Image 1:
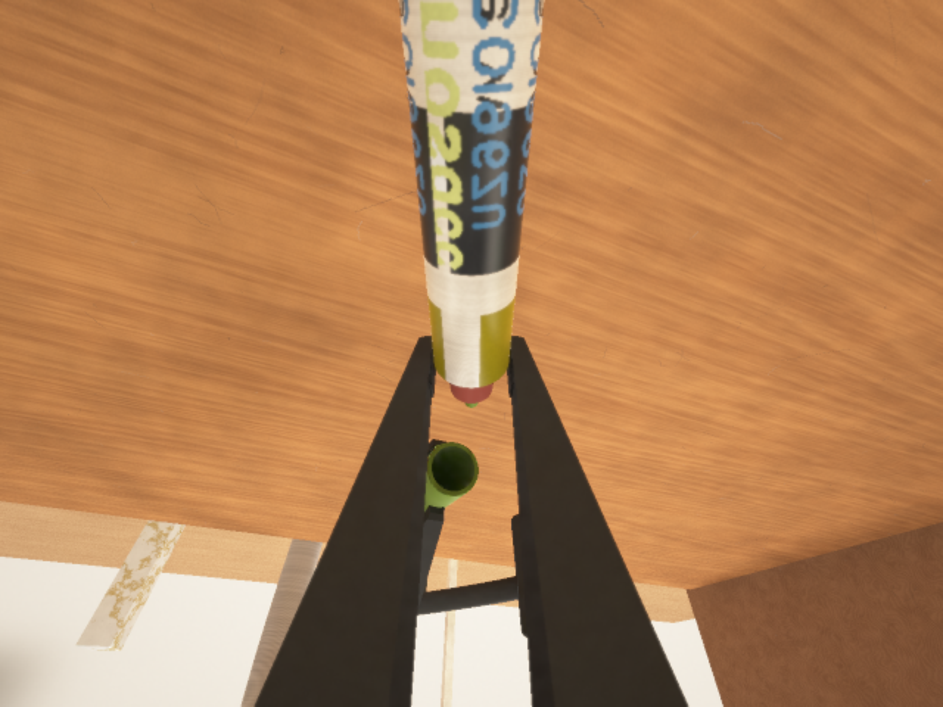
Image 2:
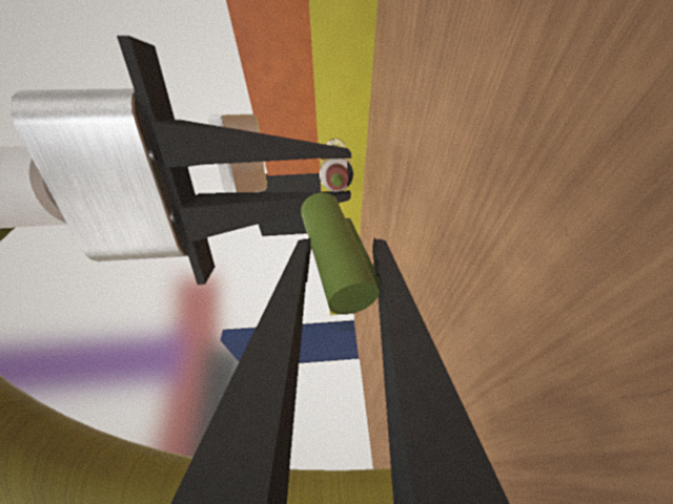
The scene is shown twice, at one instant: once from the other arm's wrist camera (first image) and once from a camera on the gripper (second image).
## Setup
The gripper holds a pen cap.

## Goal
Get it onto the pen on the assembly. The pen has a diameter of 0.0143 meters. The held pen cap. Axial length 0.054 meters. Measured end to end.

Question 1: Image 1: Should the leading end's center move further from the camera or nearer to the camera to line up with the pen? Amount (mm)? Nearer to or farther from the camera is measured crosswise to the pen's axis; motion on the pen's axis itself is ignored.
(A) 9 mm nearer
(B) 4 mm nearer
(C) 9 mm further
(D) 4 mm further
C
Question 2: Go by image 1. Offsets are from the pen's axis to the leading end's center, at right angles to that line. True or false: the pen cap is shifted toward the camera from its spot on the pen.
True
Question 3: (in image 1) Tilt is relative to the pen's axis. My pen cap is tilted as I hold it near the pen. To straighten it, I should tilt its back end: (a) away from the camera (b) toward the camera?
b
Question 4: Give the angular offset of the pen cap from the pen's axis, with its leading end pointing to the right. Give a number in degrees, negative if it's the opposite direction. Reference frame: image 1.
16
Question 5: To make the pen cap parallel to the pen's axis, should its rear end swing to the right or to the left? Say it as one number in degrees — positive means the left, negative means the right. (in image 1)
-16
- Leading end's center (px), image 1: [453, 468]
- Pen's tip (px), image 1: [471, 402]
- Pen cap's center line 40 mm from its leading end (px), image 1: [430, 490]
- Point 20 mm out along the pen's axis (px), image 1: [471, 437]
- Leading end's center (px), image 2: [320, 209]
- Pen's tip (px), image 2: [337, 182]
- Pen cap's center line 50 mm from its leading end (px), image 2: [350, 289]
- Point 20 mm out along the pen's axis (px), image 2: [337, 192]
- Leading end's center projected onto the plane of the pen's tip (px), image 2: [321, 194]
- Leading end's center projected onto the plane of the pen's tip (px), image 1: [450, 425]
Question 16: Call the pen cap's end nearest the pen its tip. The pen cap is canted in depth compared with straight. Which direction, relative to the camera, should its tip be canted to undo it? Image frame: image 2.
Away from the camera
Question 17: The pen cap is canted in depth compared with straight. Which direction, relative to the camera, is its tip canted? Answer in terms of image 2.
Toward the camera
